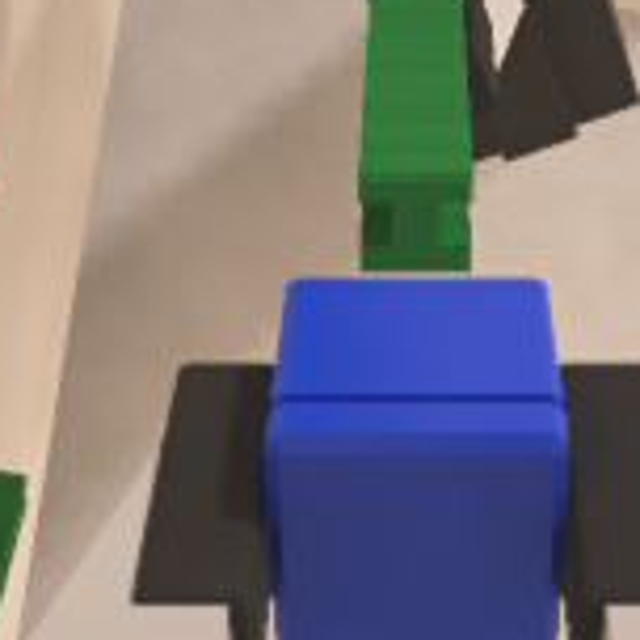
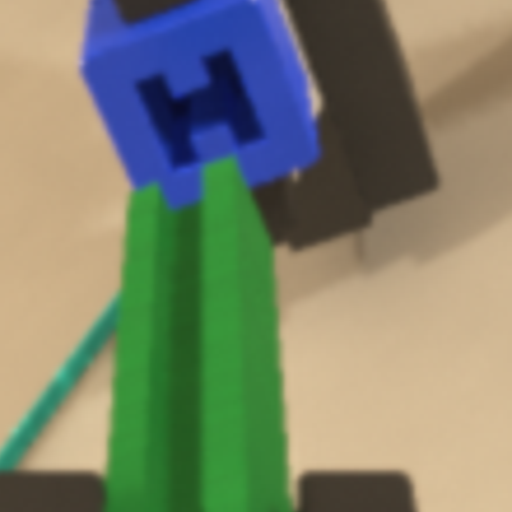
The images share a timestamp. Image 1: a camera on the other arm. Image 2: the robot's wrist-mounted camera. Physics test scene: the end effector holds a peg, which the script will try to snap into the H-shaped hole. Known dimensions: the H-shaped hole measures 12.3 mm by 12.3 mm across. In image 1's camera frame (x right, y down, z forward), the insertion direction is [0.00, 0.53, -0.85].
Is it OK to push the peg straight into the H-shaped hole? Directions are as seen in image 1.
Yes. It's lined up and straight, so push it straight in.
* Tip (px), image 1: x=415, y=227
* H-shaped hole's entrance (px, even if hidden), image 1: x=416, y=385
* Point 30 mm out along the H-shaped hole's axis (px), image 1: x=416, y=224
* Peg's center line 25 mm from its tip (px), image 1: x=415, y=125
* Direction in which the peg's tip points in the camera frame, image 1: [0.00, 0.52, -0.85]
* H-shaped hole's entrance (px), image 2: x=200, y=112
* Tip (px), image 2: x=201, y=219
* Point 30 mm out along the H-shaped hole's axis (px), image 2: x=201, y=221
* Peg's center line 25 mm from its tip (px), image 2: x=201, y=334
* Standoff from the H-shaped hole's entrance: 29.3 mm
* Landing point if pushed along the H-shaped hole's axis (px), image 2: x=200, y=113
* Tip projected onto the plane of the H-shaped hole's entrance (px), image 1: x=415, y=385

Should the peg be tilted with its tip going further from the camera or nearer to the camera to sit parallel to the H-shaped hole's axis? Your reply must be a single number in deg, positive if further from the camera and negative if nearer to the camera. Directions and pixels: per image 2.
0
